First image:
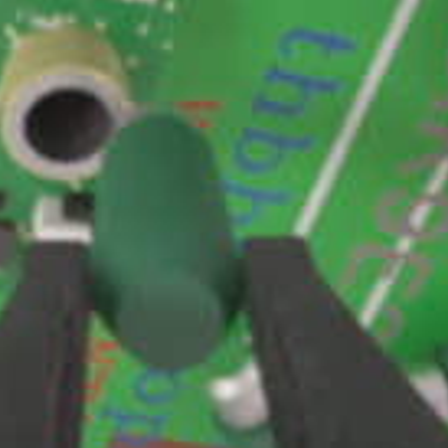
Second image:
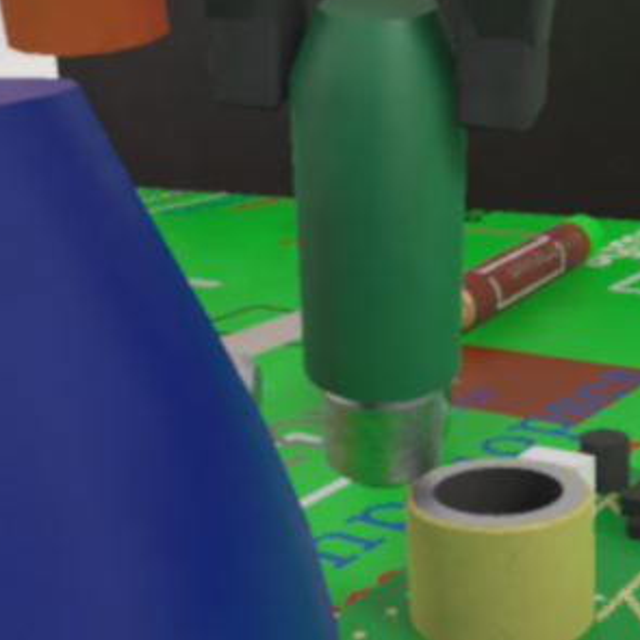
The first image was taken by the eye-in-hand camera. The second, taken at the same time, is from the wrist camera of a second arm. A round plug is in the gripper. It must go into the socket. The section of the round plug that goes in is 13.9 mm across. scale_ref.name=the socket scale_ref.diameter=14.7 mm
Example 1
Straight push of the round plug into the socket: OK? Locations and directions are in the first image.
No. Swing the round plug's rear end 5 deg right and 13 deg farther from the camera, pivoting on its leading end. Move the round plug 14 mm left and 4 mm closer to the camera. Then push it straight in.
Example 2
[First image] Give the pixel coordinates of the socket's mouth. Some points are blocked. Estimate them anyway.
[67, 126]
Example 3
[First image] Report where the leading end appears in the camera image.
[156, 137]
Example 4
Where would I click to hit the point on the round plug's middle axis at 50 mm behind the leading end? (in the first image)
[168, 303]
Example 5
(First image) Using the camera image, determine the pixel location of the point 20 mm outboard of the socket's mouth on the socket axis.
[75, 203]
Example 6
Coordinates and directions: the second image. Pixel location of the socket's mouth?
[498, 490]
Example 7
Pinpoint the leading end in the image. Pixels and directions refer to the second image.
[383, 464]
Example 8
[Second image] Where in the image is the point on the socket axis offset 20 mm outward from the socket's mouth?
[492, 318]
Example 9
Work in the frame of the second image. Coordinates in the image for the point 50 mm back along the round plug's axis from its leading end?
[378, 43]
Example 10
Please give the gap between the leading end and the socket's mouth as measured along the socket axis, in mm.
1 mm
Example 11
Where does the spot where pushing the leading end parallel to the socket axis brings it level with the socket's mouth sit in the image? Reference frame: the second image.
[383, 474]
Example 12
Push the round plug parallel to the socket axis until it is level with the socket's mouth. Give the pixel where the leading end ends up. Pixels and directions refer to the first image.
[154, 132]
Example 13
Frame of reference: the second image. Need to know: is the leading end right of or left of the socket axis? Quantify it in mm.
left, 13 mm
